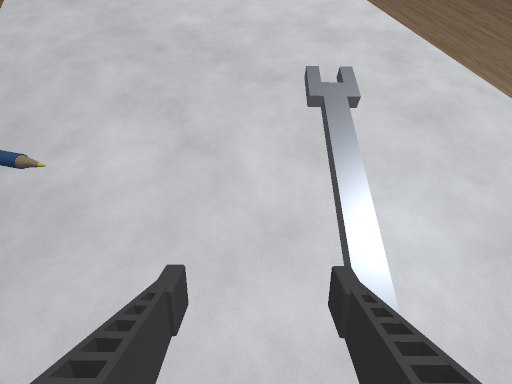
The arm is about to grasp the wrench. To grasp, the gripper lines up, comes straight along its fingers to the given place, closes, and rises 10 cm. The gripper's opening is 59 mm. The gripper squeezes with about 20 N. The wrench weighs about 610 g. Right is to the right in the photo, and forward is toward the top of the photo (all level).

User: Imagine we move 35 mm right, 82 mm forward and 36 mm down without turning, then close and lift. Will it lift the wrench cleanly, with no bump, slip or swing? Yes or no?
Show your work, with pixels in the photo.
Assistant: Open fingertips: [264, 178] and [347, 178]
Their height above the table: 13 mm
Way in: a finger hits the wrench at [361, 196].
Answer: No

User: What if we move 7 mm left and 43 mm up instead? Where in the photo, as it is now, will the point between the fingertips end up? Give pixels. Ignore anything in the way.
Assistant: [231, 248]

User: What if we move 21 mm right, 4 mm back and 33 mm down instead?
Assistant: [298, 308]

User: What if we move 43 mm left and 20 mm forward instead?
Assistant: [164, 241]
